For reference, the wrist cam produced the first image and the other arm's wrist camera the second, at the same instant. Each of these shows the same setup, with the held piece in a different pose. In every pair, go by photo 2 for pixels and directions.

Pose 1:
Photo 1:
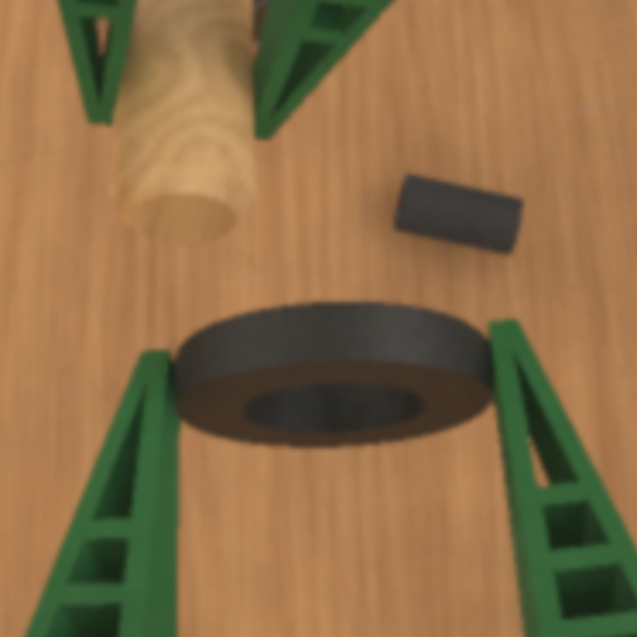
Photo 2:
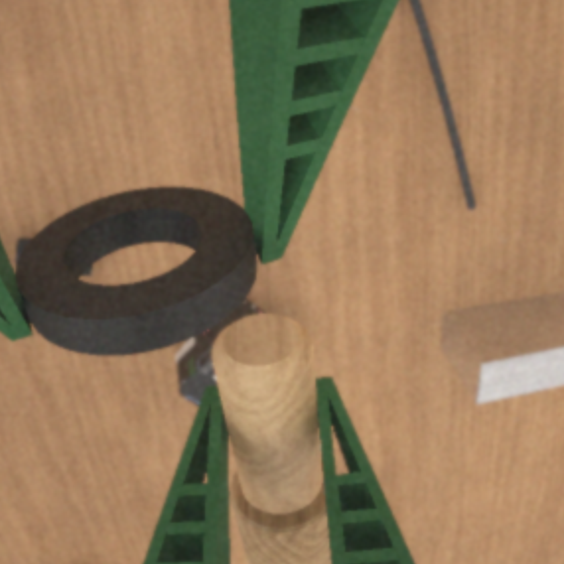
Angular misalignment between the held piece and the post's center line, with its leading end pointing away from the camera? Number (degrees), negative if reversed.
-4
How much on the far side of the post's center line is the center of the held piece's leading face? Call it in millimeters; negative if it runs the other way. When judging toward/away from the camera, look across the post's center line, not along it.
-2.1

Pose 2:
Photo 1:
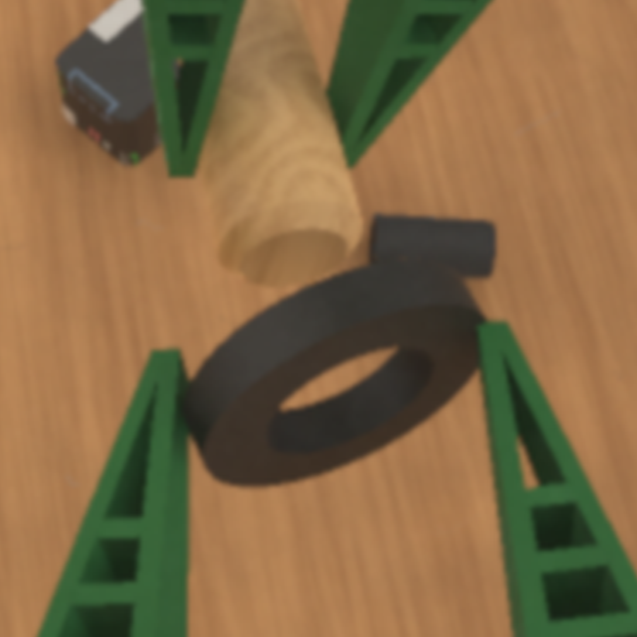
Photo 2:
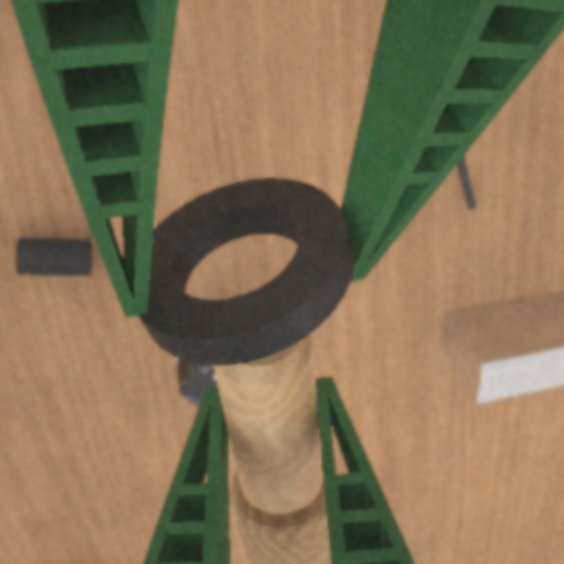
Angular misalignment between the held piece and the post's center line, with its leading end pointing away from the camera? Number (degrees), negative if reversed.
4
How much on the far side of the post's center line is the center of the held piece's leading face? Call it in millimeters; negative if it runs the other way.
0.6

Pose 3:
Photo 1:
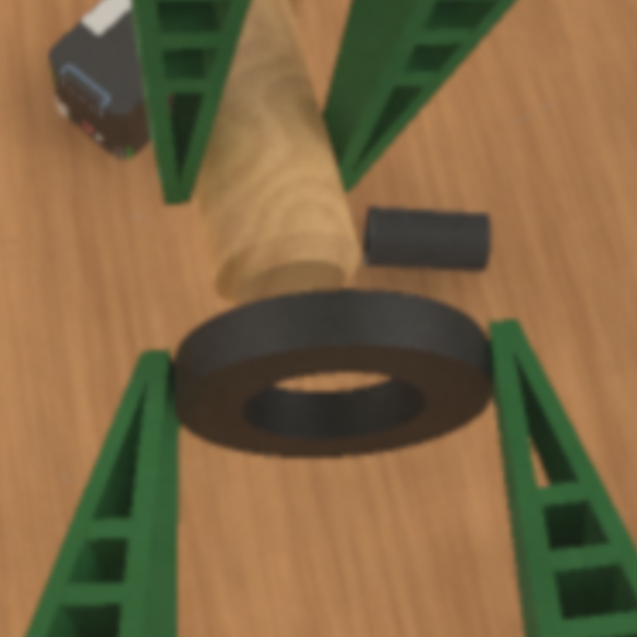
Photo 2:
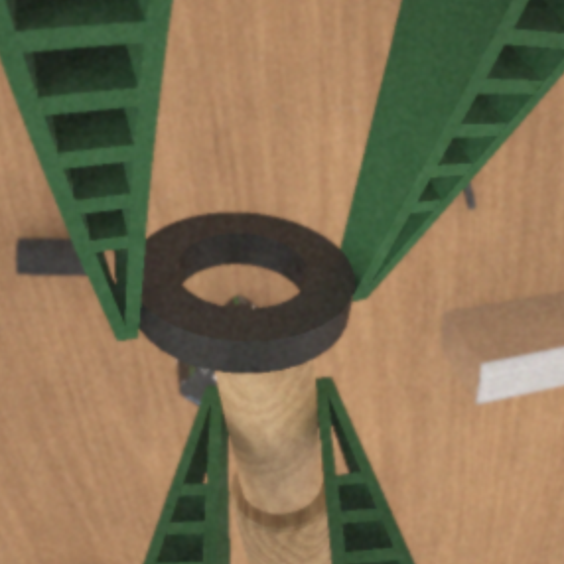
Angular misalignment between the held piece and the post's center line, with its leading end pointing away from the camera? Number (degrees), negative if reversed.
-2
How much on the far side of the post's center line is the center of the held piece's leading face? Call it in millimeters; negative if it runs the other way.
-0.4

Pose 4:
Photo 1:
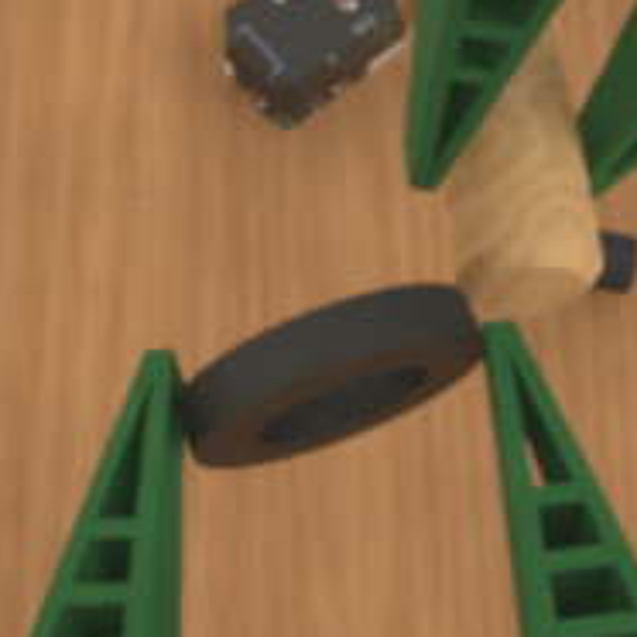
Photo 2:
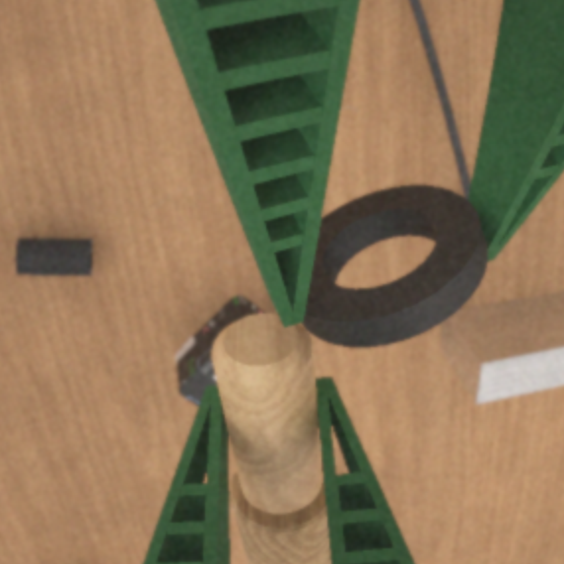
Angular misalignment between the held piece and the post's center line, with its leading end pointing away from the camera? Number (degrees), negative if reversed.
-1
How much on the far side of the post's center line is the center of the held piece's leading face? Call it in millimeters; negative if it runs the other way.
7.6

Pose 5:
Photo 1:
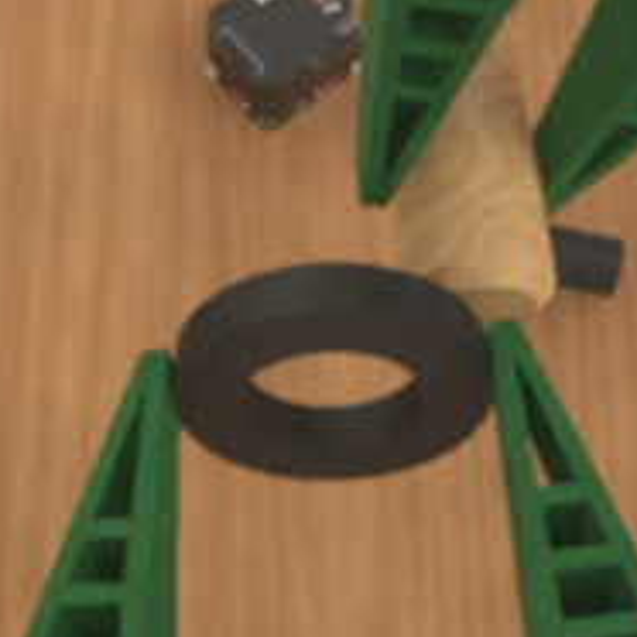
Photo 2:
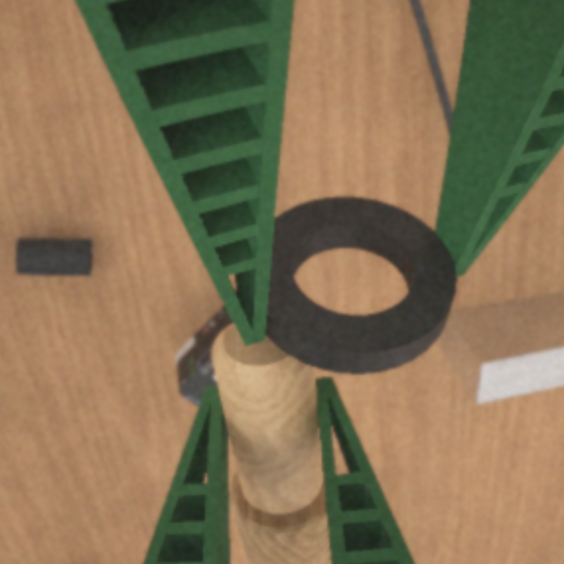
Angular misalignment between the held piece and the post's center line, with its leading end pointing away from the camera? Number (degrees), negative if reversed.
10
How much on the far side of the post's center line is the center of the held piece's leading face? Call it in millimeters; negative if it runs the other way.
5.7
